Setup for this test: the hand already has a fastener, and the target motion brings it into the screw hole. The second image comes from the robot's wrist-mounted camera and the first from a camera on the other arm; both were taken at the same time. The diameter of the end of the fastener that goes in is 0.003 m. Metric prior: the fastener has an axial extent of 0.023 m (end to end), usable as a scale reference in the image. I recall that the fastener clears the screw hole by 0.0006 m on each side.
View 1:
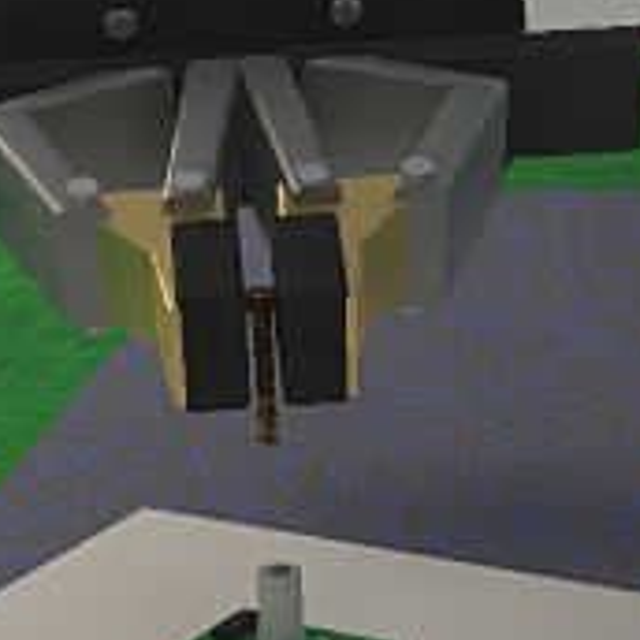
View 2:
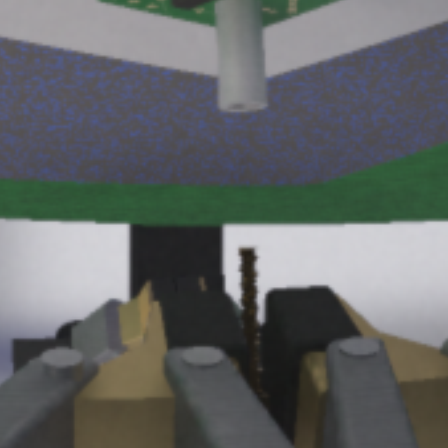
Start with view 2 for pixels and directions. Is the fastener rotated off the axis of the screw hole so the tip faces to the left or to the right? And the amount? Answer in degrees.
0°
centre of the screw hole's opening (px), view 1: (278, 570)
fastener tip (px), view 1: (269, 444)
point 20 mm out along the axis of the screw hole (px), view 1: (270, 441)
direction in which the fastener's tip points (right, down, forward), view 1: [0.04, 0.91, 0.42]
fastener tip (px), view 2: (247, 246)
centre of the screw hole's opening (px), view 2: (243, 106)
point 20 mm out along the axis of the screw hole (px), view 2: (248, 252)
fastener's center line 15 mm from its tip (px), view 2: (250, 358)
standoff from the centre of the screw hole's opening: 19 mm
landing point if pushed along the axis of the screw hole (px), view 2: (242, 105)
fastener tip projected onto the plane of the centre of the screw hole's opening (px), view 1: (276, 569)
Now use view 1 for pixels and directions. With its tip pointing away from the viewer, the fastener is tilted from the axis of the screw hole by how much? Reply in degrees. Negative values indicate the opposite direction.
0
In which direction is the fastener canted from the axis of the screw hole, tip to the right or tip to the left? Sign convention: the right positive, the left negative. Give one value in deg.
0
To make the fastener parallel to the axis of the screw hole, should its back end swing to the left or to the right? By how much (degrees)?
0°
